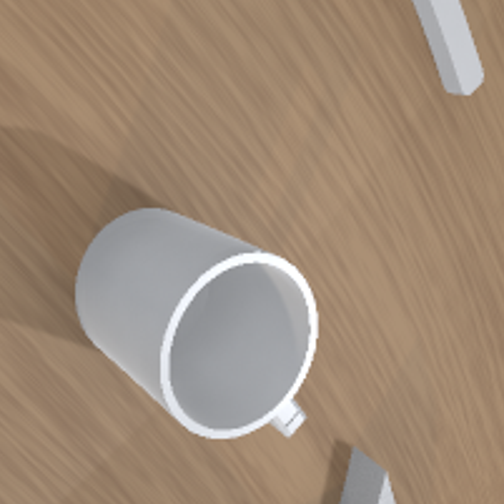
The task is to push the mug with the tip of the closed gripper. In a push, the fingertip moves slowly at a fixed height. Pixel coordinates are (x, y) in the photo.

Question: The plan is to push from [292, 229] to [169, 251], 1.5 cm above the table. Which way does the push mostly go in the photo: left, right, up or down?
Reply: left

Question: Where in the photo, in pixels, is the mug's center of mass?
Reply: [192, 319]

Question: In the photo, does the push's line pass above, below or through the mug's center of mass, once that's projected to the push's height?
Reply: Above it

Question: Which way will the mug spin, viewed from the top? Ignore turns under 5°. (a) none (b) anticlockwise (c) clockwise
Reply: b
